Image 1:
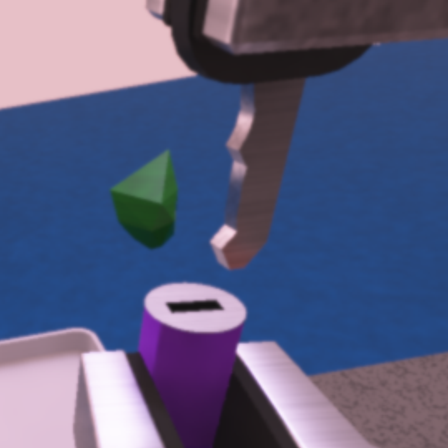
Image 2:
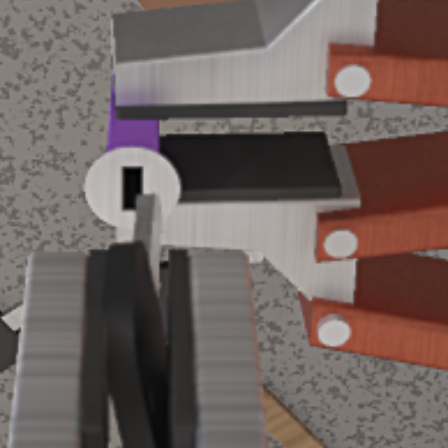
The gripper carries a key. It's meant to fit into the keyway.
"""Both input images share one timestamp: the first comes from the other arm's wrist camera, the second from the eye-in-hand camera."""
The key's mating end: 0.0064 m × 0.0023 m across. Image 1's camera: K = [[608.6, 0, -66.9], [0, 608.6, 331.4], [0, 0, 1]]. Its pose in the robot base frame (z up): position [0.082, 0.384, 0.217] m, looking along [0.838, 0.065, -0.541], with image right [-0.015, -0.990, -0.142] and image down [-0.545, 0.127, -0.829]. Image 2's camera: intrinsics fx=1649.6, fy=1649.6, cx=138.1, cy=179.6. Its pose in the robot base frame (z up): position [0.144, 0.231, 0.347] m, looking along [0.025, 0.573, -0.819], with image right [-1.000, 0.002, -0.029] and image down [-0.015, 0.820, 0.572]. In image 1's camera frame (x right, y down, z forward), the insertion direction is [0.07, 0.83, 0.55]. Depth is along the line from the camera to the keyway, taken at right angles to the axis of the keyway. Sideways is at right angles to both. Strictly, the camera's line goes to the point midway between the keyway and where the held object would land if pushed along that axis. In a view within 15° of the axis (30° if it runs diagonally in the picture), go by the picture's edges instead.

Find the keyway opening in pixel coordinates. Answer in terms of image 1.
[194, 306]
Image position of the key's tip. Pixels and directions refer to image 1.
[231, 264]
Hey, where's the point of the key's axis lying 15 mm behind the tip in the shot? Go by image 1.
[257, 140]
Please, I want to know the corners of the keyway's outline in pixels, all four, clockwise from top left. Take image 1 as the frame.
[164, 302], [216, 299], [224, 310], [171, 313]
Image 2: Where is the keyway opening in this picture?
[132, 188]
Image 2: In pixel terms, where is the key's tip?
[151, 203]
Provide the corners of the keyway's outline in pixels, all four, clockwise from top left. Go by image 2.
[121, 165], [142, 165], [142, 211], [121, 211]
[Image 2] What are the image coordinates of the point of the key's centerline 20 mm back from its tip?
[144, 293]
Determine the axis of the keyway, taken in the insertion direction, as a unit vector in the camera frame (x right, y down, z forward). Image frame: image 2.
[0.02, -0.51, 0.86]
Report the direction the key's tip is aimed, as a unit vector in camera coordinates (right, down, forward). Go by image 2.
[0.05, -0.51, 0.86]
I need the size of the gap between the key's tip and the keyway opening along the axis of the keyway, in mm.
7
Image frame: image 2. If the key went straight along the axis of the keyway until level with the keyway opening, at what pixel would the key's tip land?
[152, 173]
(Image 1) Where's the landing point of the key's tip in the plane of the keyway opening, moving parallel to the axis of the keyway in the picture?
[219, 316]
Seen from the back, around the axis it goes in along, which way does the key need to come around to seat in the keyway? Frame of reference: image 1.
Clockwise
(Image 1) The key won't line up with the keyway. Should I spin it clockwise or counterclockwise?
Spin it 10° clockwise.
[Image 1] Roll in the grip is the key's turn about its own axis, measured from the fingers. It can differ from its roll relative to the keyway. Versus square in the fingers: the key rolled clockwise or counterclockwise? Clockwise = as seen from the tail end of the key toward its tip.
counterclockwise
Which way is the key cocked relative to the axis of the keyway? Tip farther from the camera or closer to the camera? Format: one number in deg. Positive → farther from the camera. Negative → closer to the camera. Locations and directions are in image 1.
-1
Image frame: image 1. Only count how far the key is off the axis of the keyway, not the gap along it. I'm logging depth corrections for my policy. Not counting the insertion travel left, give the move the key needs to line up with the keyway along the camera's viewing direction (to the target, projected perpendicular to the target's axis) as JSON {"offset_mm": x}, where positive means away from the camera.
{"offset_mm": 1}
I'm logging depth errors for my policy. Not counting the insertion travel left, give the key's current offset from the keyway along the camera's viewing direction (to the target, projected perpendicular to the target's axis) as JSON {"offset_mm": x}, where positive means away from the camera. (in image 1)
{"offset_mm": -1}
